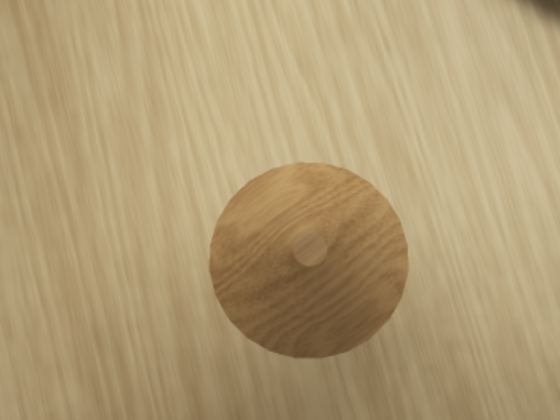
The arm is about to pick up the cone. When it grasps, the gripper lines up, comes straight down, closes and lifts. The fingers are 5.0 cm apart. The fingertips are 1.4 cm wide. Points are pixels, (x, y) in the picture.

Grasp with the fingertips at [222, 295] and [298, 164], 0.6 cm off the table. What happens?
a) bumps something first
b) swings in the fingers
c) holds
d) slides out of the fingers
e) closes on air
d
